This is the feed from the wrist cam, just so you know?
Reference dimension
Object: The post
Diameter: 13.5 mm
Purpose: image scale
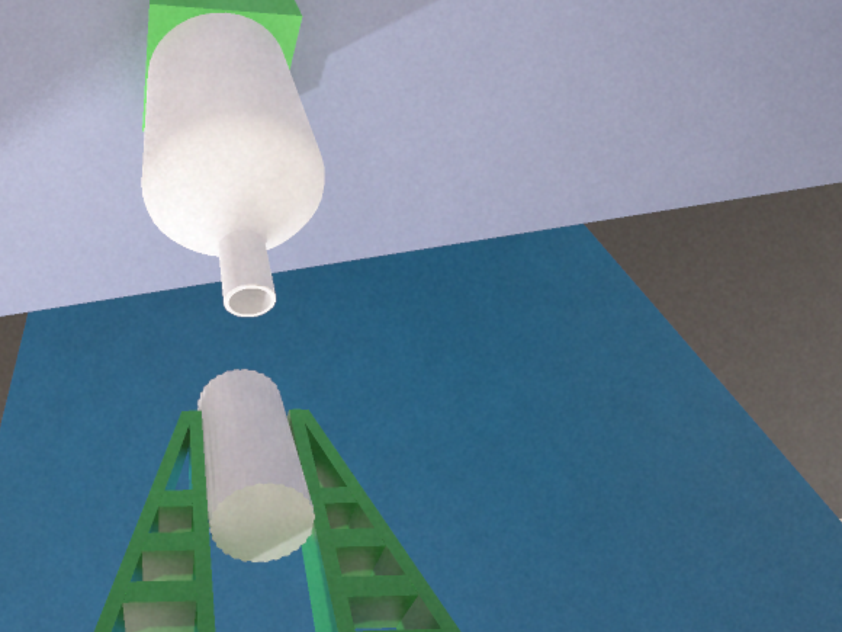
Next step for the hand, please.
Swing the gripped object's tail end 4° left and 19° away from the camera, pivoting on its leading end. Move the gripped object 6 mm right and 2 mm towards the camera. Then slide it straight on.

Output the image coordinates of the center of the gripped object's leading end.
(239, 403)

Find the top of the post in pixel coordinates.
(250, 301)

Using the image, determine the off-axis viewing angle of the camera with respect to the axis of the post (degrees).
54°

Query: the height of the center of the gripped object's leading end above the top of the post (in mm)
25 mm

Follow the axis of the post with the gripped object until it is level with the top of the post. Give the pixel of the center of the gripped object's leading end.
(229, 307)

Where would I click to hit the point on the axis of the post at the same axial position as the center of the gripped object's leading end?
(264, 397)
